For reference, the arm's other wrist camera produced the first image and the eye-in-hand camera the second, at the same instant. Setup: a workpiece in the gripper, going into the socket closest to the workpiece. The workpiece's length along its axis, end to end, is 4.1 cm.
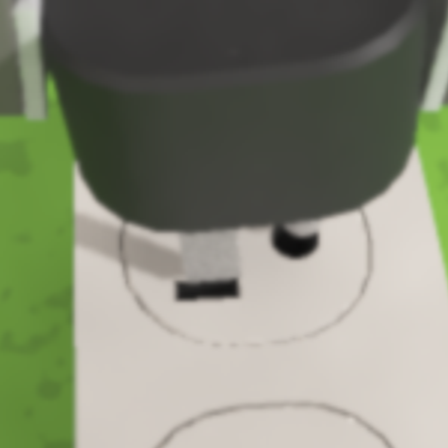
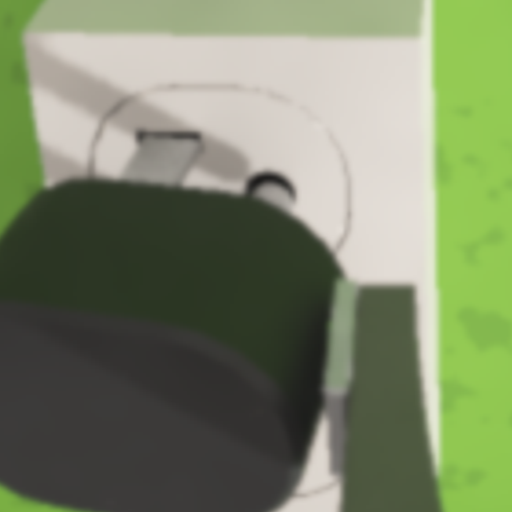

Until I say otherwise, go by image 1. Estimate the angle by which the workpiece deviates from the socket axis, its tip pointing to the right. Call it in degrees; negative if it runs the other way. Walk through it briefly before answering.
Tip at (253, 226)
30 mm back along its center line: (238, 55)
If it were straight, that would be at (269, 57)
The difference has a component of 31.4 px to the left
At about 10.27 px/mm, that's 31.4 / 10.27 = 3.1 mm
Its tail end leans asin(3.1 / 30) = 6° that way, so its tip points to the right
Answer: 6

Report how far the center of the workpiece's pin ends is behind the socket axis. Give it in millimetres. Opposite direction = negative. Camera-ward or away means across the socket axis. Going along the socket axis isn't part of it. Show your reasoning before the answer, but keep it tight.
Image 1: tip at (253, 226), socket at (246, 241)
Image 2: tip at (222, 196), socket at (218, 191)
Let g be the gap along the axis, d the offset away from image 1's camera, and s the offset to the right in image 1
s ≈ 0.7 mm
In image 1 it looks 1.8 mm out along the axis: 0.54 g + 0.84 d = 1.8
In image 2 it looks 0.3 mm out along the axis: 0.56 g - 0.82 d - 0.14 s = 0.3
Solving: g = 2.0 mm, d = 0.9 mm
Answer: 0.9
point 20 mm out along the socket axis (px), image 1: (255, 139)
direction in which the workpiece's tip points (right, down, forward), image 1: [0.14, 0.67, 0.73]
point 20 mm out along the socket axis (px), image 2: (185, 295)
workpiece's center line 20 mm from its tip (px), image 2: (169, 297)
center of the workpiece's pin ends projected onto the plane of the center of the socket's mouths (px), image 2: (225, 186)
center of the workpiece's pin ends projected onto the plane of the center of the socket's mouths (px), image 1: (252, 235)

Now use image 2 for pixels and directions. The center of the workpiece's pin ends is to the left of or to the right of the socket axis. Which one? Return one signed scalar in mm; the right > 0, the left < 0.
0.6

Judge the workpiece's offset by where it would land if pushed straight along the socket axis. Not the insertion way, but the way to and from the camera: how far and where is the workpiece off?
1.0 mm too close to the camera

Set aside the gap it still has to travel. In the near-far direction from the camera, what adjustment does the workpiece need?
Move it farther from the camera.
